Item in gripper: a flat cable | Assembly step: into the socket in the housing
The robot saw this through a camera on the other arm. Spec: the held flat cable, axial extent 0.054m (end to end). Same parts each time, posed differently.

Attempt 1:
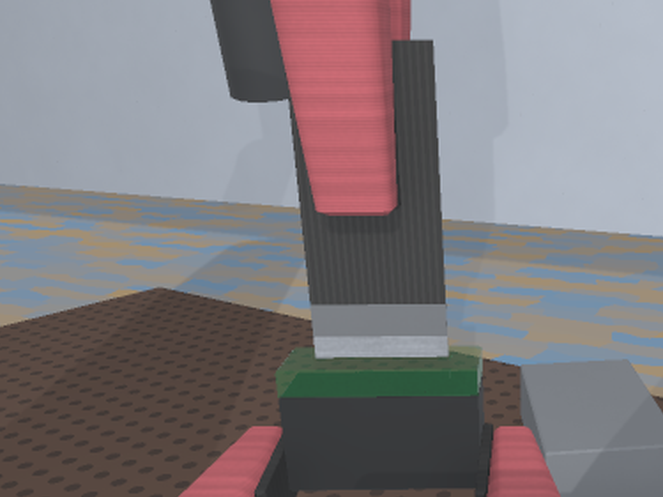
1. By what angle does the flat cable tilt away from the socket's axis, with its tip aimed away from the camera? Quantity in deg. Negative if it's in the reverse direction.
0
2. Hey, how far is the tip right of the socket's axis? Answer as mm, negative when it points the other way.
0

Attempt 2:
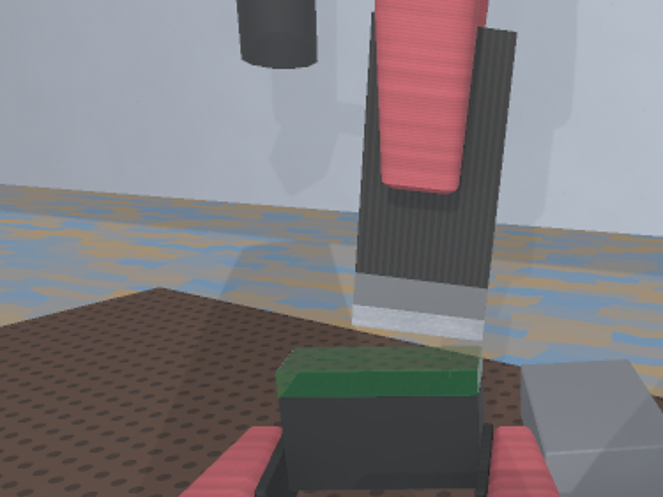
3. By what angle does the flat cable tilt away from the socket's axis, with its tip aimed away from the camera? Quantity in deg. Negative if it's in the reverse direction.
0
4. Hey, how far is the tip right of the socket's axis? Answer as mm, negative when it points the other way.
7

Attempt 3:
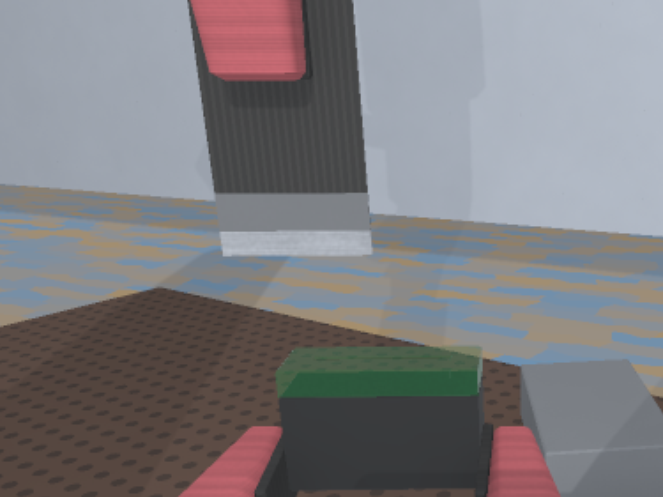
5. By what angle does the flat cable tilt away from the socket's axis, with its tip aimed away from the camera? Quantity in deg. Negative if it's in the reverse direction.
0
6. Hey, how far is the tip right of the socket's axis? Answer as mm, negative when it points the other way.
-12

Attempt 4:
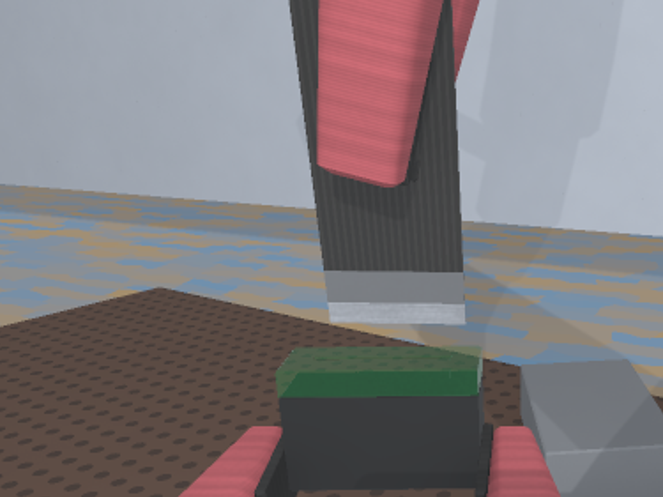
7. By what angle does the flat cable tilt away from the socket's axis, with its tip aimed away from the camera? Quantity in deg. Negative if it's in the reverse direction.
8
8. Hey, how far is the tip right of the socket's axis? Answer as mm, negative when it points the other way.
3

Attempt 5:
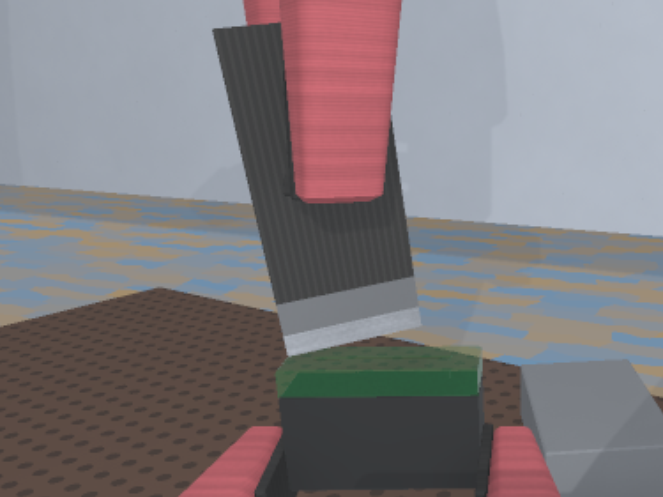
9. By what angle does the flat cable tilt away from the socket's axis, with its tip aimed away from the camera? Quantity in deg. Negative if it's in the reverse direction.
7
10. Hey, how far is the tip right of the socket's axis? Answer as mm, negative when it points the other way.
-4

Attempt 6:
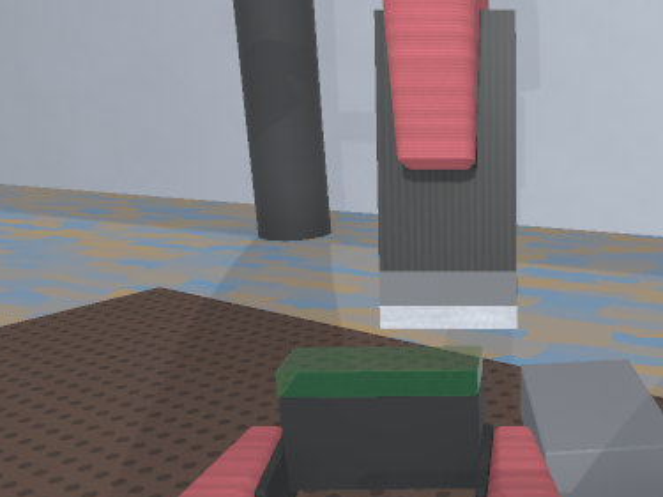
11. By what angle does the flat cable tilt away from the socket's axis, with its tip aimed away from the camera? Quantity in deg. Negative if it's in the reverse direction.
-14
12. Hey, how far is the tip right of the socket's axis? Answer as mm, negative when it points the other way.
12

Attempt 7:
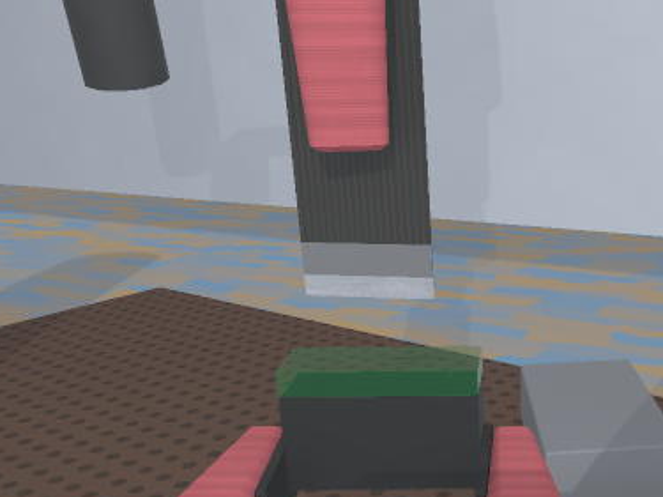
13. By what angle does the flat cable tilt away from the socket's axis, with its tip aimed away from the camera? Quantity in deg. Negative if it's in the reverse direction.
0
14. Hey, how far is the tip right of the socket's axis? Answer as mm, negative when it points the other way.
-1

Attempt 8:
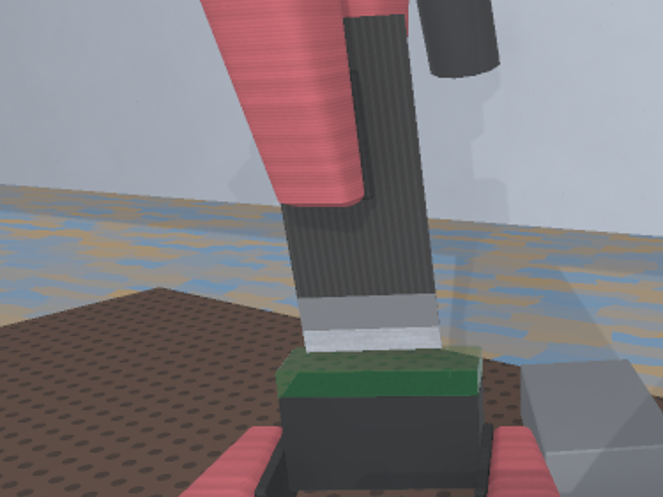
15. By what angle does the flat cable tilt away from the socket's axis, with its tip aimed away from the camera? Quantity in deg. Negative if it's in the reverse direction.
1
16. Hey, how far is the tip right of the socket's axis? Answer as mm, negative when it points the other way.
-1
